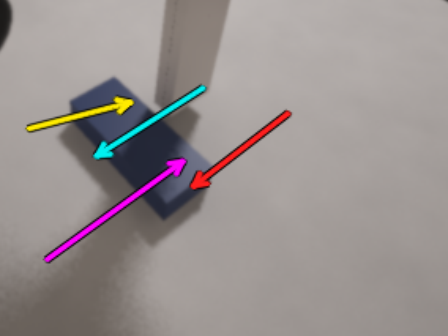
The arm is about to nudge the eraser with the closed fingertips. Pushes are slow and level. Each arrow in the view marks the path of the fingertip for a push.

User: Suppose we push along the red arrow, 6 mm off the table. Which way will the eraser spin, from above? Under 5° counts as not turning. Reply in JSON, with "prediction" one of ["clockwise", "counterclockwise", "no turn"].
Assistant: {"prediction": "clockwise"}
